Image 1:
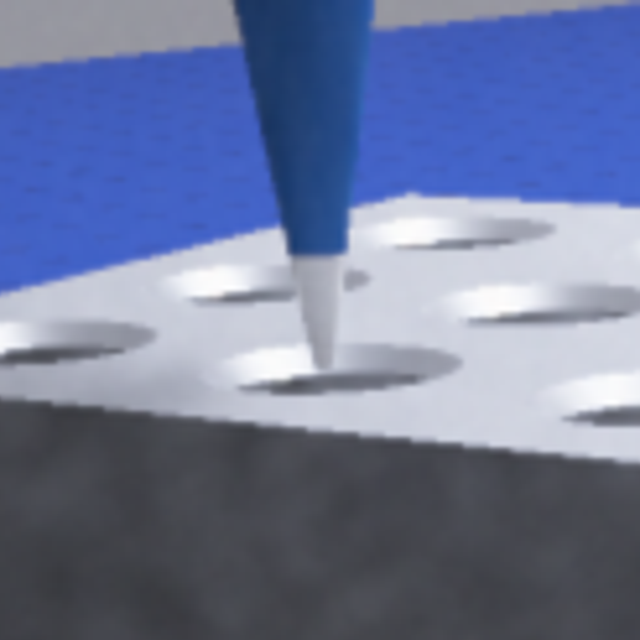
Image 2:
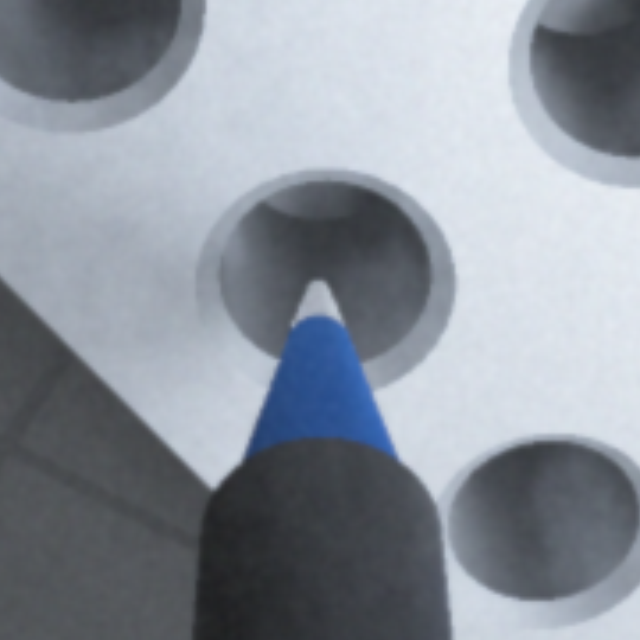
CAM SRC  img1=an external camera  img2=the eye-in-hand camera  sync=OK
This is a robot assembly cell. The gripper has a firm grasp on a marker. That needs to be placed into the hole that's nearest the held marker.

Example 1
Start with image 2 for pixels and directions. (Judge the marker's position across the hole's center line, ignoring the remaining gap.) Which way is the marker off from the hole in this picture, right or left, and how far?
Left, 0.7 mm
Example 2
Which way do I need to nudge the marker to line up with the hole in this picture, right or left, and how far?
Right, 0.7 mm
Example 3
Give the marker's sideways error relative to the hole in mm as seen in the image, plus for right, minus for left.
-0.7 mm
